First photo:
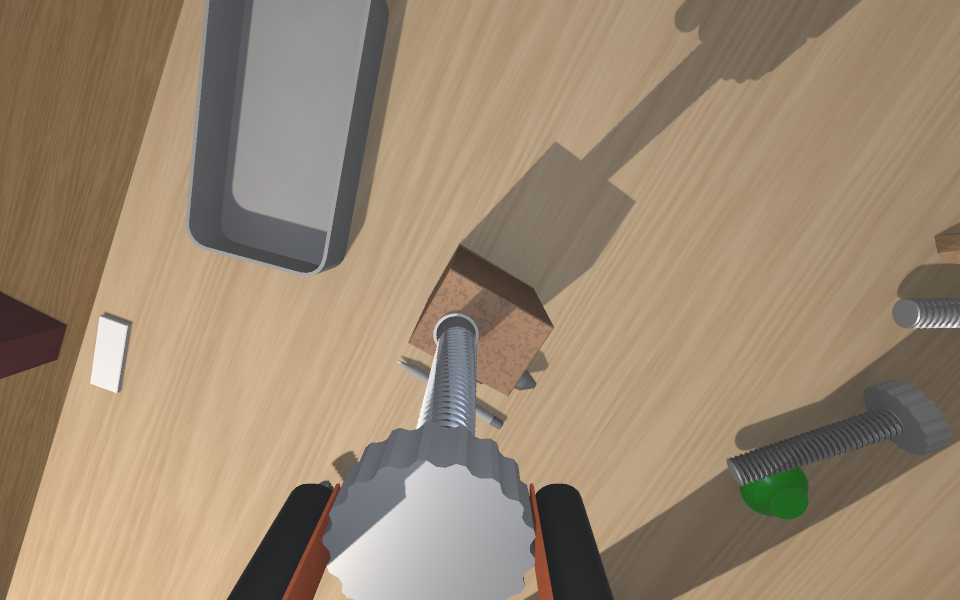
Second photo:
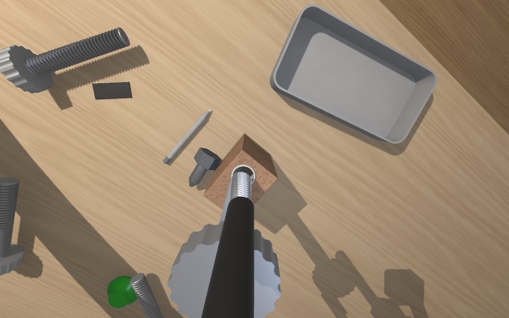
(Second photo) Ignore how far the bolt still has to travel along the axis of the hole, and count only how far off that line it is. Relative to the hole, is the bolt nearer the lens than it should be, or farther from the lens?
Farther
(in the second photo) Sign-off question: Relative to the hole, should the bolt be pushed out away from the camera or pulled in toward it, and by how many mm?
In toward the camera, 1.2 mm
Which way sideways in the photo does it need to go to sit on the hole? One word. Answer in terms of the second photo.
right
